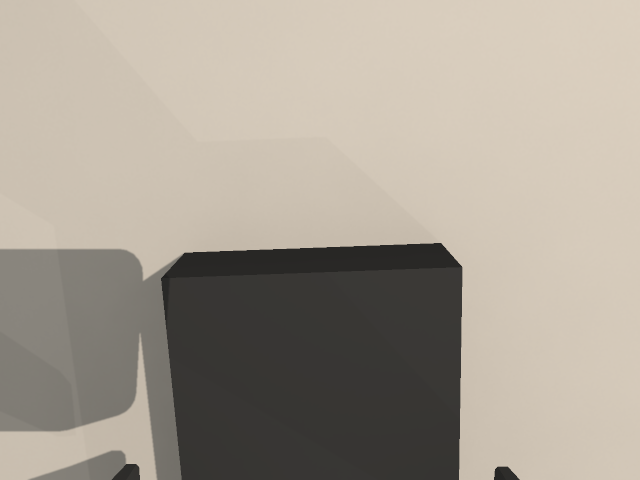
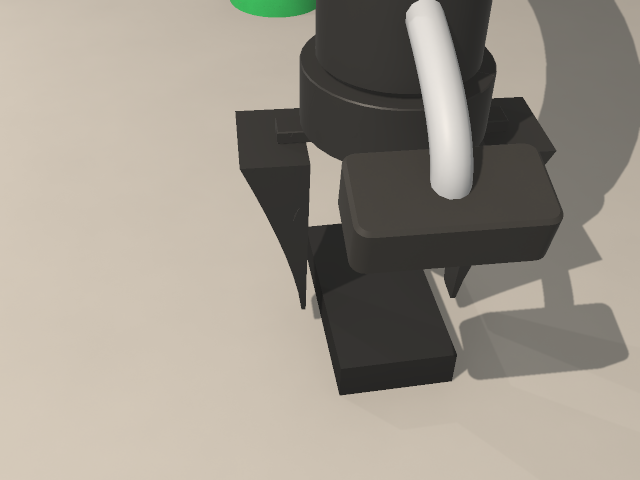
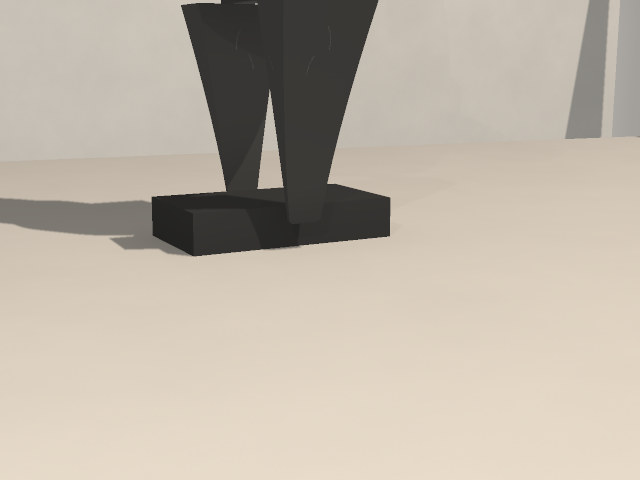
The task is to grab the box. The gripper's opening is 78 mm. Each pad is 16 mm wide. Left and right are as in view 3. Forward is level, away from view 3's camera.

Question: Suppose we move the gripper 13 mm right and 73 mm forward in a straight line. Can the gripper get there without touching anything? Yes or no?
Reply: No
